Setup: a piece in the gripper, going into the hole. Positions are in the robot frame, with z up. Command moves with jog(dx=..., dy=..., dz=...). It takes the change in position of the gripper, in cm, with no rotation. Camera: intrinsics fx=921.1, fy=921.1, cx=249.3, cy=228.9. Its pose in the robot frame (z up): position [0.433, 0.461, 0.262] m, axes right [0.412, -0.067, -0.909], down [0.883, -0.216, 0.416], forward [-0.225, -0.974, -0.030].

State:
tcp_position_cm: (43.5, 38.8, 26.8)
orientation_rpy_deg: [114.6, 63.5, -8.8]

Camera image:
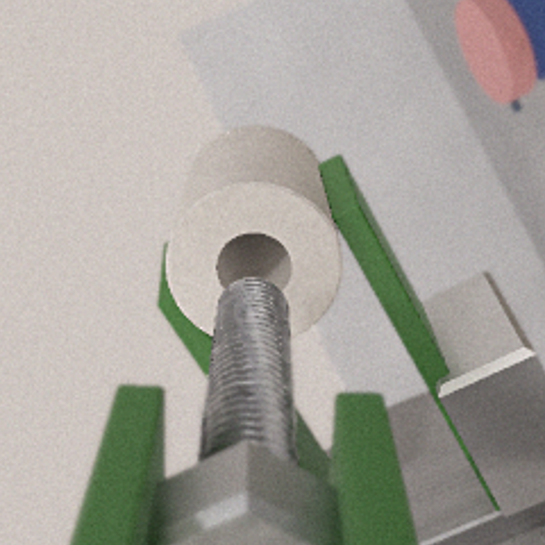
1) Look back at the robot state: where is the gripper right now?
(43.5, 38.8, 26.8)
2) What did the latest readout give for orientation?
[114.6, 63.5, -8.8]
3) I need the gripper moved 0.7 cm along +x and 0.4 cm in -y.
jog(dx=0.7, dy=-0.4, dz=0.0)
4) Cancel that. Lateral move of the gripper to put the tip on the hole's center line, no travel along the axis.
jog(dx=0.0, dy=0.0, dz=0.0)
